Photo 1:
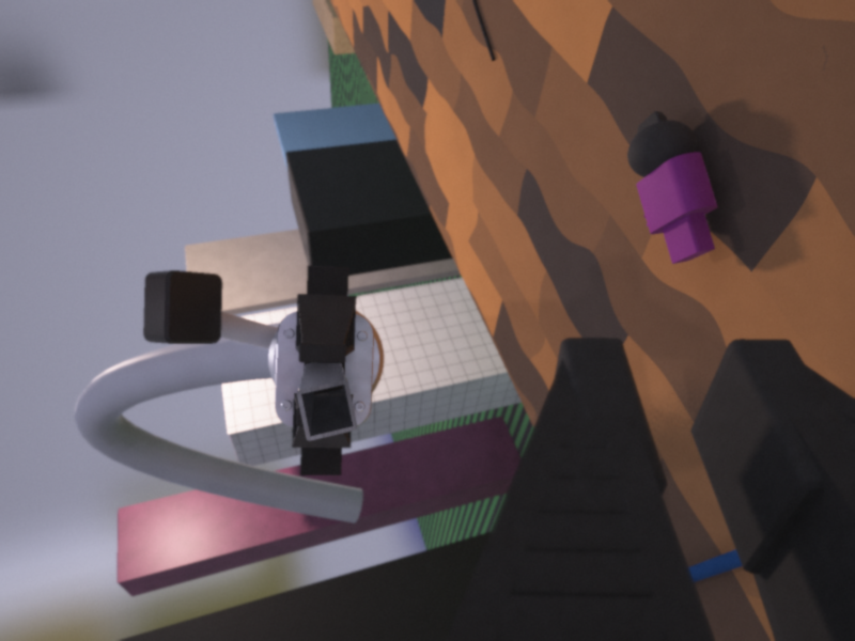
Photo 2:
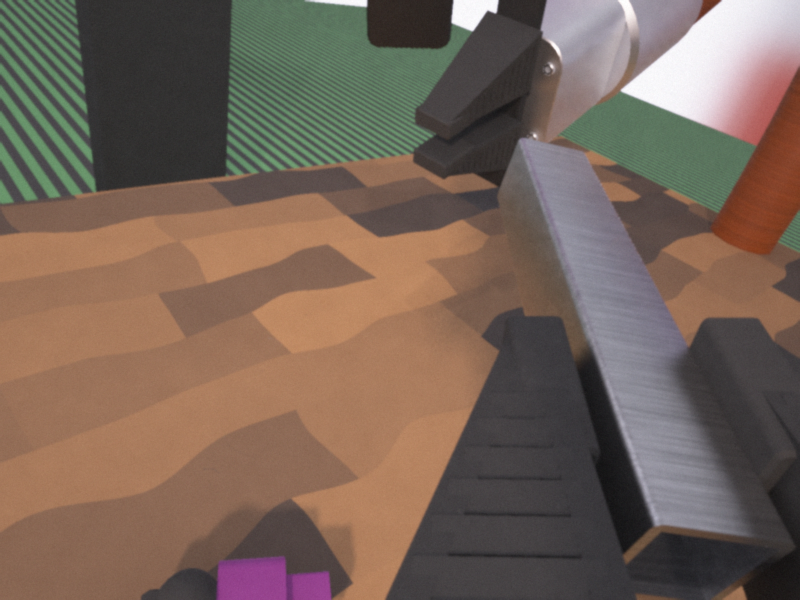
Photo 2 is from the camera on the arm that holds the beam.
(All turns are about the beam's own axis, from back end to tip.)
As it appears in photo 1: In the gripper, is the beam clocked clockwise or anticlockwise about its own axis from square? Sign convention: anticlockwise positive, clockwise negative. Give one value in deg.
14

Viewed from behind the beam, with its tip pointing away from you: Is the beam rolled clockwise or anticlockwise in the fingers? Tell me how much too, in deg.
14° clockwise

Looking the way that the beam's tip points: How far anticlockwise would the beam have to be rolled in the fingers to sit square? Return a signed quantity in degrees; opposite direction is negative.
14

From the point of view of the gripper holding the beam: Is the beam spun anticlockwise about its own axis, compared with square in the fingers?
no
